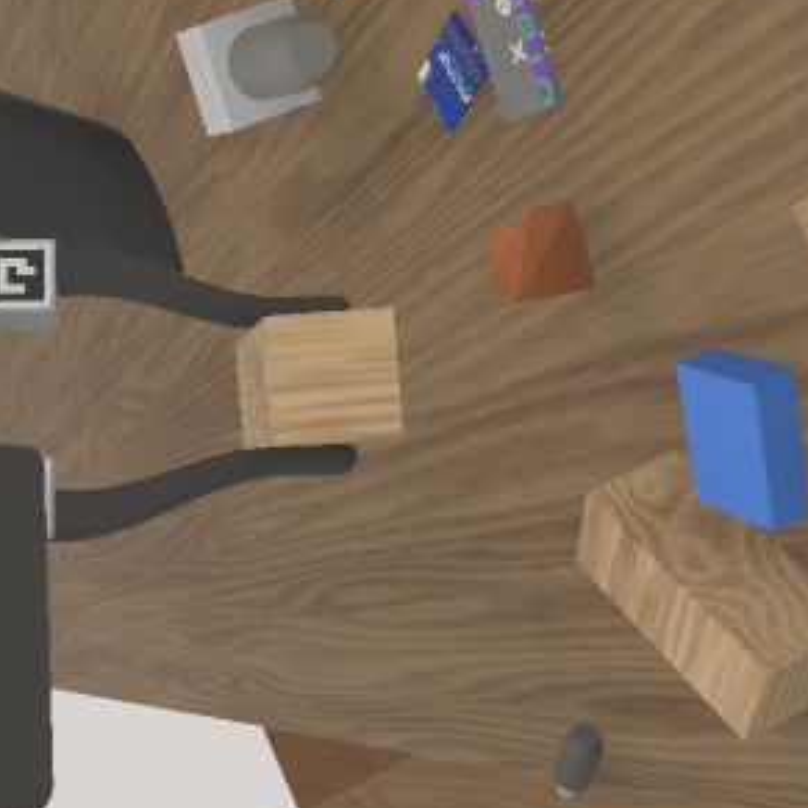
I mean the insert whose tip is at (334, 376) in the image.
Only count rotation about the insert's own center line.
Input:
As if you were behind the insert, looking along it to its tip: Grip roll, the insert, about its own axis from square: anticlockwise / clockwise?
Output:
Clockwise
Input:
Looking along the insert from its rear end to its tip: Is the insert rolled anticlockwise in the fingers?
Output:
No
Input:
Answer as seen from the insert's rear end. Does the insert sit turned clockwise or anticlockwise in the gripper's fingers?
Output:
Clockwise
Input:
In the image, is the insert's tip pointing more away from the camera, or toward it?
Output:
Toward
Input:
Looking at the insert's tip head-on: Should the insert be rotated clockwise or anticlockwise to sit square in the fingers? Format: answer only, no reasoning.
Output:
Clockwise
